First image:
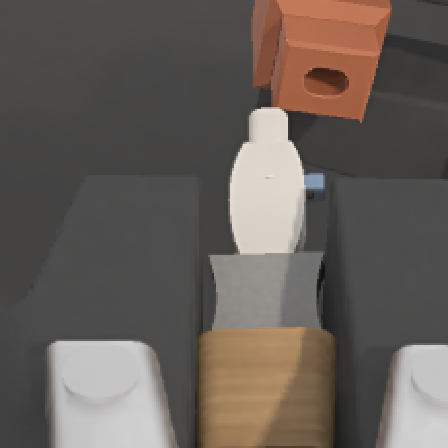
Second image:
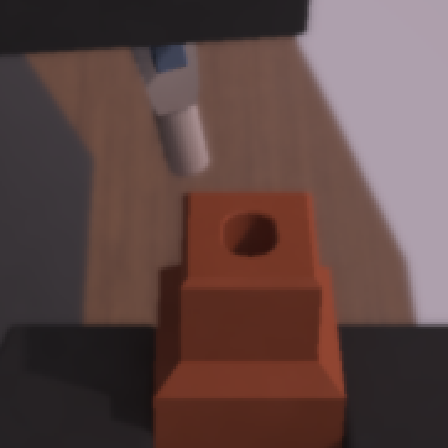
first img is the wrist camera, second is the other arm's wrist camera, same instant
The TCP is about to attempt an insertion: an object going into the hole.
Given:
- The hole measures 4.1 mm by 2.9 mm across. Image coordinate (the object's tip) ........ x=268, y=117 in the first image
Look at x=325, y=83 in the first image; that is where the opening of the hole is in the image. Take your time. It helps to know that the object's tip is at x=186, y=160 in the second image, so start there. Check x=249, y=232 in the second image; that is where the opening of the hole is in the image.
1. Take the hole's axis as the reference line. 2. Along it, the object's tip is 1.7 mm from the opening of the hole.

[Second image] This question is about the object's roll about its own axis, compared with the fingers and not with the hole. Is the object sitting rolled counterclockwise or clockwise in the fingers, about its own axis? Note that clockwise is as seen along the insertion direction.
Counterclockwise
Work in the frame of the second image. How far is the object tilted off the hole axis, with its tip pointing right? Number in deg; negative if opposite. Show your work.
Tip at x=186, y=160
10 mm back along its center line: x=149, y=5
If it were straight, that would be at x=185, y=1
The difference has a component of 36.2 px left
At about 18.96 px/mm, that's 36.2 / 18.96 = 1.9 mm
Its tail end leans asin(1.9 / 10) = 11° that way, so its tip points right
So: 11
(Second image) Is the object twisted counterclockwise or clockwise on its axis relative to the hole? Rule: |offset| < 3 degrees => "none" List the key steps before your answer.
Across its tip, its midline runs from x=166, y=165 to x=206, y=154
Matched to the hole, that would run from x=166, y=163 to x=207, y=156
So it's rolled about 13° counterclockwise
So: Counterclockwise
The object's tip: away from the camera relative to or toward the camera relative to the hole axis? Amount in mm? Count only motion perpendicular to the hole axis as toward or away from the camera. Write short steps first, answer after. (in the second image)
The second image: tip at x=186, y=160, hole at x=249, y=232
The first image: tip at x=268, y=117, hole at x=325, y=83
Let g be the gap along the axis, d the offset away from the second image's camera, and s the offset to the right in the second image
s ≈ -3.5 mm
In the second image it looks 4.1 mm out along the axis: 0.81 g + 0.59 d + 0.02 s = 4.1
In the first image it looks -5.6 mm across the axis (right is positive): -0.95 d + 0.31 s = -5.6
Solving: g = 1.7 mm, d = 4.8 mm
So: Away, 4.8 mm
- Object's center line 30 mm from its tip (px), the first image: x=266, y=391
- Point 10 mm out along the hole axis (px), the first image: x=332, y=140
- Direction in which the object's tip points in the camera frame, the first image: [0.03, -0.68, 0.73]
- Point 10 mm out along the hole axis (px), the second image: x=253, y=74
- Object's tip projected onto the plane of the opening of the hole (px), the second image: x=186, y=184
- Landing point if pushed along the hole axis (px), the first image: x=268, y=108
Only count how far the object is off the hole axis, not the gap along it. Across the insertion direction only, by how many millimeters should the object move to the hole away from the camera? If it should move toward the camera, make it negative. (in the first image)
-2.2 mm
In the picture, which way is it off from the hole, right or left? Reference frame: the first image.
left
